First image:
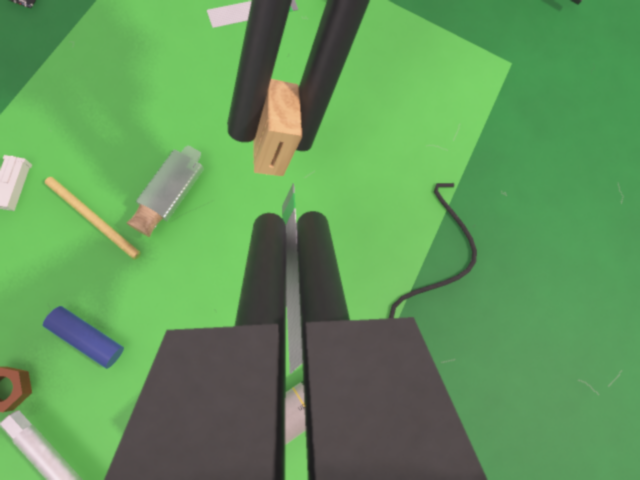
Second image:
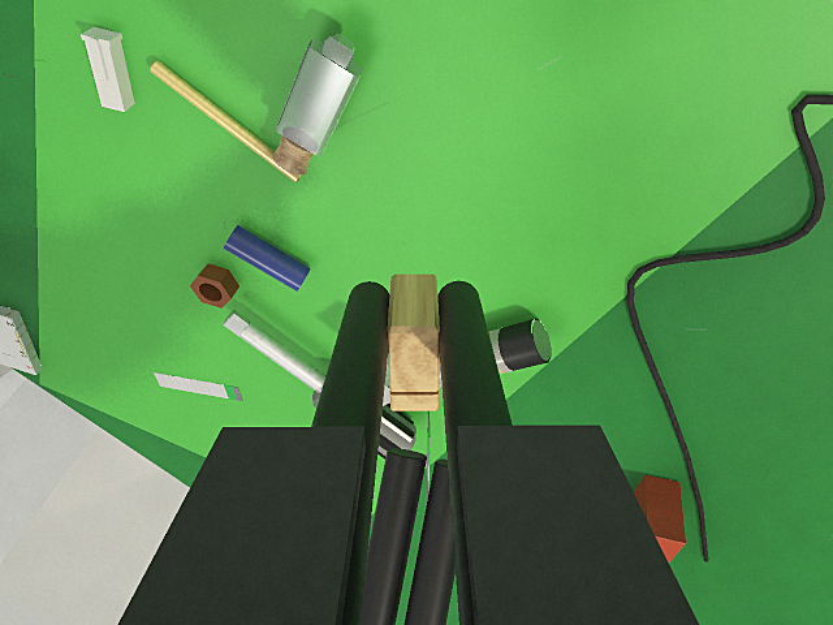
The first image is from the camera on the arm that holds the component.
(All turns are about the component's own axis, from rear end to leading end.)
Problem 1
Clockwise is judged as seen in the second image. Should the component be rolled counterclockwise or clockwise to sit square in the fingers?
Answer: Clockwise
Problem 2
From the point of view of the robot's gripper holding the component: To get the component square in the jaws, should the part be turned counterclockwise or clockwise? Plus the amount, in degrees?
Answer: Counterclockwise, 18°
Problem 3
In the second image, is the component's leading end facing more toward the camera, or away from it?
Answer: Toward
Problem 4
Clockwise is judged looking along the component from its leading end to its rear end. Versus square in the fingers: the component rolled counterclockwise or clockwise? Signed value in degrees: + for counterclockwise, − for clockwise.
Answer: +18
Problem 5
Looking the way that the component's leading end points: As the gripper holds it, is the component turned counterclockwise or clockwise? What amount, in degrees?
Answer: Clockwise, 18°
